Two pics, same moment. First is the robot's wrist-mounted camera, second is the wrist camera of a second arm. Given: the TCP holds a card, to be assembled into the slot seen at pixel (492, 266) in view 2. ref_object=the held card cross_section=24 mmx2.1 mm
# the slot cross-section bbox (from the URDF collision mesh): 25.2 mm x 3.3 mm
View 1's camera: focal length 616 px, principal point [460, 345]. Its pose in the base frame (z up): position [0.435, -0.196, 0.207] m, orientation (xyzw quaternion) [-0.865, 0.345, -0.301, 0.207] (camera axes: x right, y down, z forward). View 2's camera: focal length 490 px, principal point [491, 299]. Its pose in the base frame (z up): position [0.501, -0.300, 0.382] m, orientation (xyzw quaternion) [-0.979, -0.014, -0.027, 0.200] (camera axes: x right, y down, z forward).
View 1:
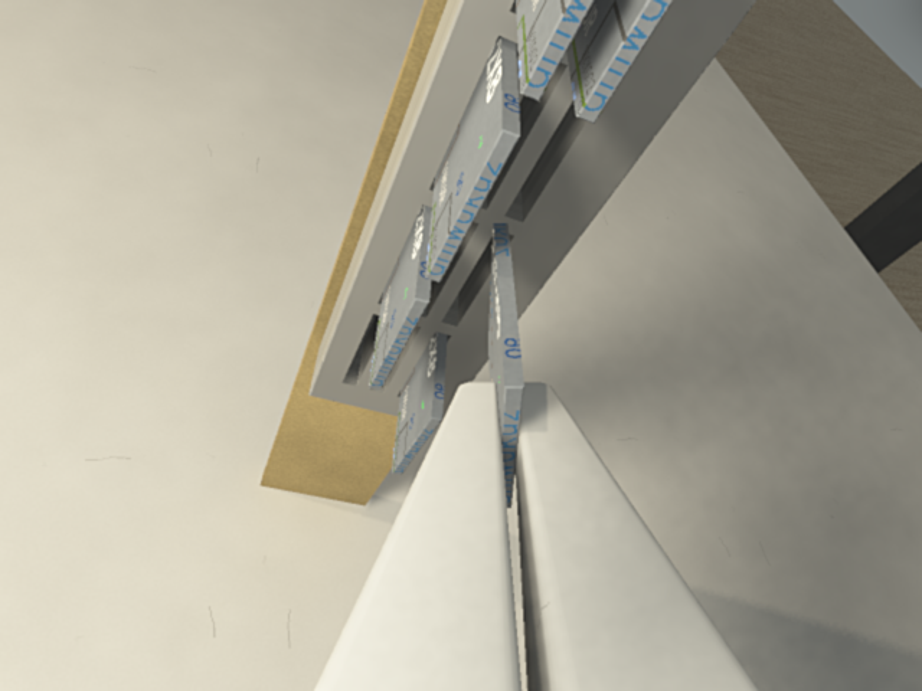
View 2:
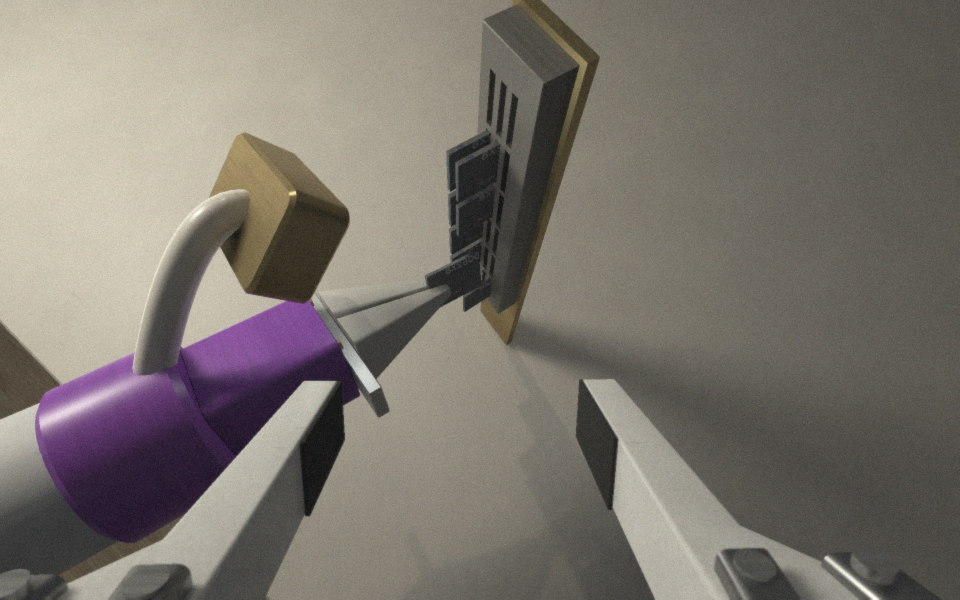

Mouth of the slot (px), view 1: [474, 282]
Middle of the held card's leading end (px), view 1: [497, 288]
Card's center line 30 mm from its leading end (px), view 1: [507, 441]
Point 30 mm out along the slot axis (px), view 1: [470, 428]
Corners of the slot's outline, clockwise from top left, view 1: [496, 229], [514, 235], [457, 326], [441, 322]
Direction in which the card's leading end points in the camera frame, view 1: [0.00, -0.69, 0.72]
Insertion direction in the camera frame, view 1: [0.03, -0.78, 0.62]
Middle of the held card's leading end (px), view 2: [479, 268]
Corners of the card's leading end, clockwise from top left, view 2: [476, 249], [478, 251], [481, 285], [479, 283]
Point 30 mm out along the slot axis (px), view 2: [447, 294]
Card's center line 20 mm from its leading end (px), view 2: [448, 284]
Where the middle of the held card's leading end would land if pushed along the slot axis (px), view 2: [493, 259]
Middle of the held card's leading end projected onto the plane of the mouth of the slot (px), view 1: [496, 247]
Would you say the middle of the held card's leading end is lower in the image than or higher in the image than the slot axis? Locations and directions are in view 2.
Higher
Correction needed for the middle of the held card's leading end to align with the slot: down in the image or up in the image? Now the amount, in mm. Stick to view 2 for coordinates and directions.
Down, 3.2 mm
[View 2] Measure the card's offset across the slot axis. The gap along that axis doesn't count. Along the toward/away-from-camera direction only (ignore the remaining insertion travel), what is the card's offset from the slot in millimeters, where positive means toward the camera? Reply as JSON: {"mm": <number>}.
{"mm": 8.6}
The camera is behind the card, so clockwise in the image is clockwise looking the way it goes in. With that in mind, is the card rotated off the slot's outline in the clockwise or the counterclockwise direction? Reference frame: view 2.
It's rotated off in the counterclockwise direction.
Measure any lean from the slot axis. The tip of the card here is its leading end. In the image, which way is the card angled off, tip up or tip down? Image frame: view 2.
Tip down
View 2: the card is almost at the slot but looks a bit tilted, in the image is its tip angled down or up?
its tip is angled down.
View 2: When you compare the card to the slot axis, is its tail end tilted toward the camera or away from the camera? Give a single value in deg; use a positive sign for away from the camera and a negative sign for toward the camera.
-7
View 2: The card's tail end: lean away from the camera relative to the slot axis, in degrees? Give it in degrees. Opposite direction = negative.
-7
